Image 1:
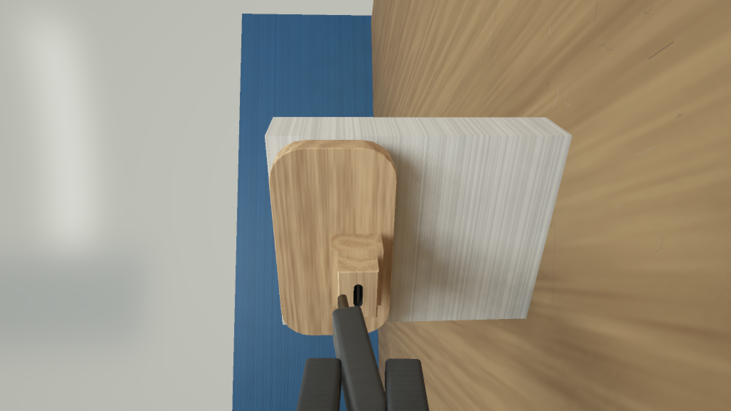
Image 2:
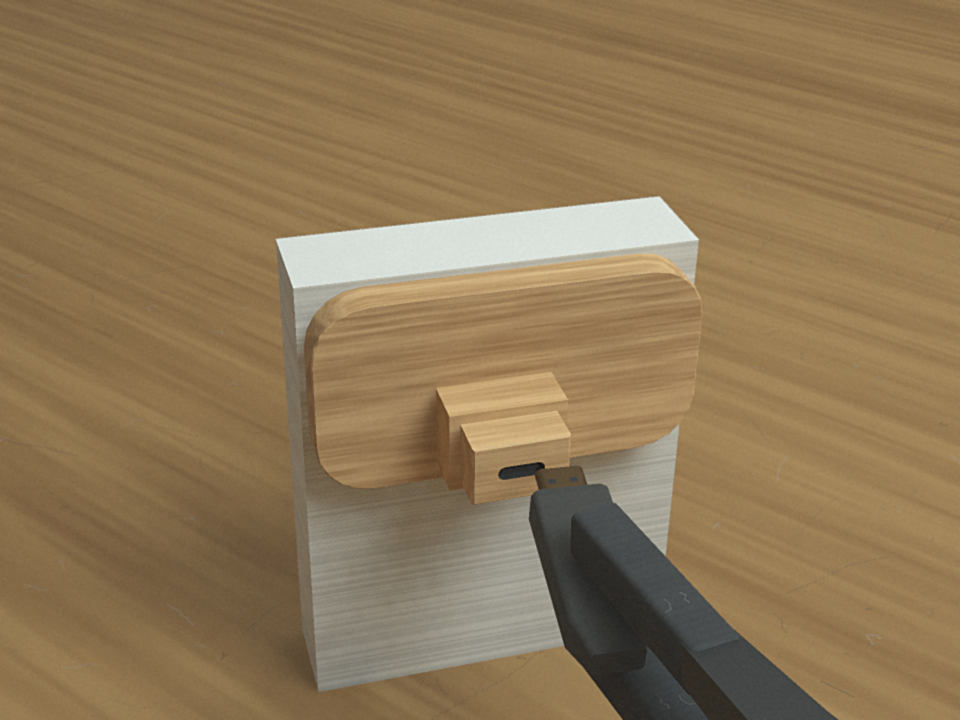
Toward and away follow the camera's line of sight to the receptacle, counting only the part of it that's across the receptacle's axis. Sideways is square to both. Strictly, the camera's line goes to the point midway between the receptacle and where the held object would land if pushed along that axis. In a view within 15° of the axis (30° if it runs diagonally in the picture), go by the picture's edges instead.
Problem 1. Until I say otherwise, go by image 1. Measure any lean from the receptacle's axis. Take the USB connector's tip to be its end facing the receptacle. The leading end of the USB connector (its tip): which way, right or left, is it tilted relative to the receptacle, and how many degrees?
Left, 9°

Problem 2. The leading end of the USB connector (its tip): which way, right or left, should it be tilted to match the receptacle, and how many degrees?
Right, 9°

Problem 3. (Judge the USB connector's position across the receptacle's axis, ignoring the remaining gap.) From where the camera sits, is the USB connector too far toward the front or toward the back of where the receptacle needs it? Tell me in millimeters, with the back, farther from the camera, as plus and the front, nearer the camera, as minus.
-4 mm

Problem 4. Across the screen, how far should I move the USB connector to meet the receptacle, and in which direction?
5 mm to the right

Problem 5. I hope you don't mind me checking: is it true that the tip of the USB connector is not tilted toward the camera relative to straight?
No

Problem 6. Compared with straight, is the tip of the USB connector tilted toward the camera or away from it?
The tip is tilted 5° toward the camera.

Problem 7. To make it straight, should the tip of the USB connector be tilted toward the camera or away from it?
The tip should be tilted 5° away from the camera.
